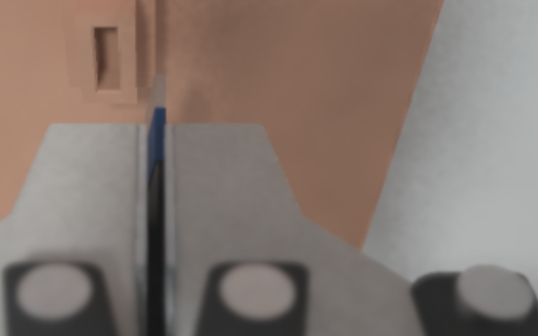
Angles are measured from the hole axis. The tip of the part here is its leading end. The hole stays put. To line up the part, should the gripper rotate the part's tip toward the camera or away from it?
Rotate the tip 9.7° away from the camera.
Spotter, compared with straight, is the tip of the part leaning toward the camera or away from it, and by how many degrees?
Toward the camera, 9.7°
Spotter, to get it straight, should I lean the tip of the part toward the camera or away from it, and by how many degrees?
Away from the camera, 9.7°
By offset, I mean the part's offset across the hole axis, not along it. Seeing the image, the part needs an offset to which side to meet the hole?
The left
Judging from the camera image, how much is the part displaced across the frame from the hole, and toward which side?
5 mm toward the right
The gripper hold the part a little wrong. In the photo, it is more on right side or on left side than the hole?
Right side
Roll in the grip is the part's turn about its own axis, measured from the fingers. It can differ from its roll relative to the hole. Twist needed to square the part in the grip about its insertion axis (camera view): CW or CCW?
CCW
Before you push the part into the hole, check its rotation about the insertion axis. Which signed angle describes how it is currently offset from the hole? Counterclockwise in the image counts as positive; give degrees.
-8.7°
